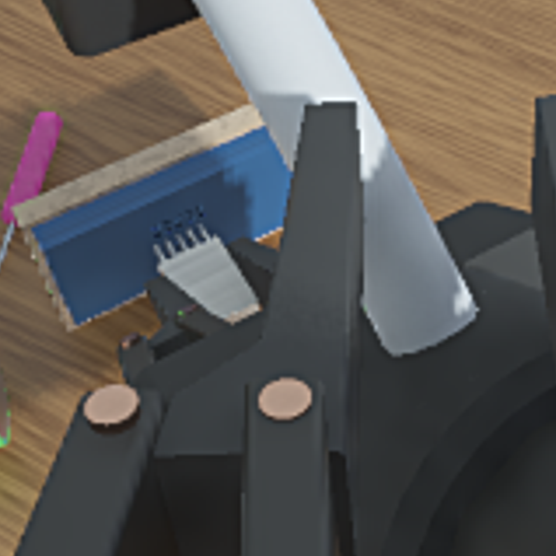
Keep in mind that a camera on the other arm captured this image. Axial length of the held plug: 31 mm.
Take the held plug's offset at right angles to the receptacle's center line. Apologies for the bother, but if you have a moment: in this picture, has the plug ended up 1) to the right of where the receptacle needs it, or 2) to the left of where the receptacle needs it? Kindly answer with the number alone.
2
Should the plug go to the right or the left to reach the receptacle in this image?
The right
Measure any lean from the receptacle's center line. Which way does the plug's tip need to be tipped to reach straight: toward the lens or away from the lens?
Away from the lens, by 7°.
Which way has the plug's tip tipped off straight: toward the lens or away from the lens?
Toward the lens, by 7°.
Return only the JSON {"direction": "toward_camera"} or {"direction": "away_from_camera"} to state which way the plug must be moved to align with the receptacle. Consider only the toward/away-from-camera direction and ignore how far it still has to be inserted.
{"direction": "toward_camera"}
